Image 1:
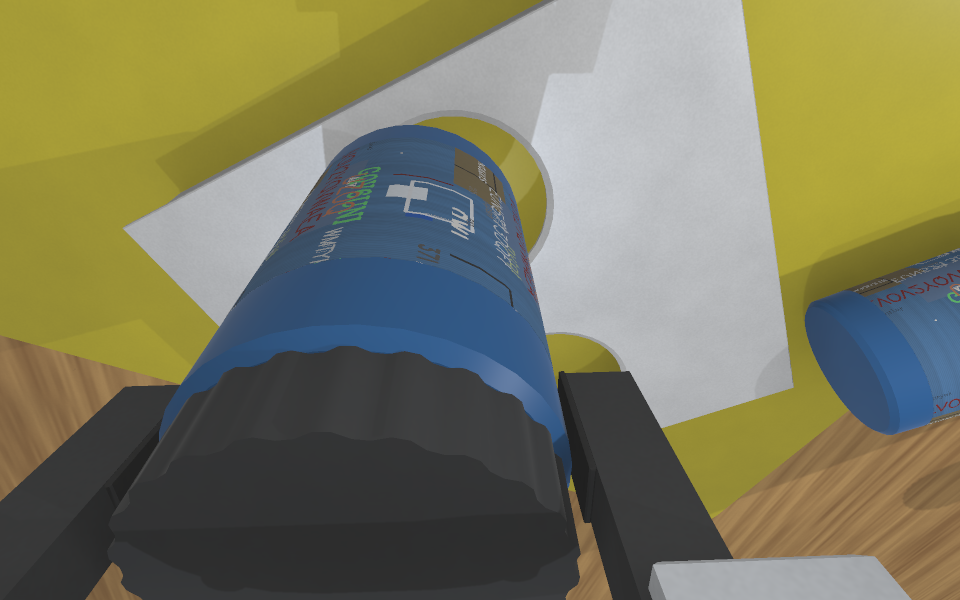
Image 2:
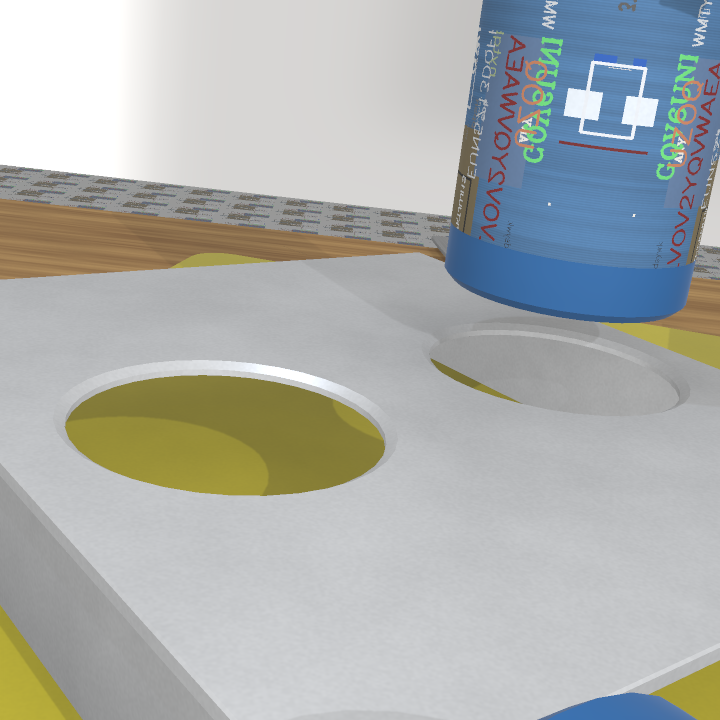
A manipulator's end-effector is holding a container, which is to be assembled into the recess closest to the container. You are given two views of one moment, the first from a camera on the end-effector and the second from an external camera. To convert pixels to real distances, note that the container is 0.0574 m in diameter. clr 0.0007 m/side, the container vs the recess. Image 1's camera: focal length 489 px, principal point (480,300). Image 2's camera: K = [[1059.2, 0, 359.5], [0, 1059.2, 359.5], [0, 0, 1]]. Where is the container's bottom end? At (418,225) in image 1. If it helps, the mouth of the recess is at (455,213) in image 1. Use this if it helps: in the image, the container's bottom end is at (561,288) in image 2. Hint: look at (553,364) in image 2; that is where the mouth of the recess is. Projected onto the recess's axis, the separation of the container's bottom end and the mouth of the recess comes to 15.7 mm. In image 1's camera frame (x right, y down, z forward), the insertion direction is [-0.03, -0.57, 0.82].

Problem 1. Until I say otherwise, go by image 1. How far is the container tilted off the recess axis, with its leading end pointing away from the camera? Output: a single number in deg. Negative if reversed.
0
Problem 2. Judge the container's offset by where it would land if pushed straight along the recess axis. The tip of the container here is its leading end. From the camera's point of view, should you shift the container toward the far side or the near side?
The far side
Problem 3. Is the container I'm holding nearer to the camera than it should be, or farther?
It's nearer than it should be.
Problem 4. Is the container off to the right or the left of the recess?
It's off to the left.
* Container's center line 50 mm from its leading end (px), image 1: (399,335)
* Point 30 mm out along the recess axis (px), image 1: (453,260)
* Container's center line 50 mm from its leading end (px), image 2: (601,74)
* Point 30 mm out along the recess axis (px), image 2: (576,239)
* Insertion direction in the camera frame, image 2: [-0.11, 0.94, 0.32]
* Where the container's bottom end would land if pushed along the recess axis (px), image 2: (550,350)
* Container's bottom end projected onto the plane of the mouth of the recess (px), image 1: (422,203)
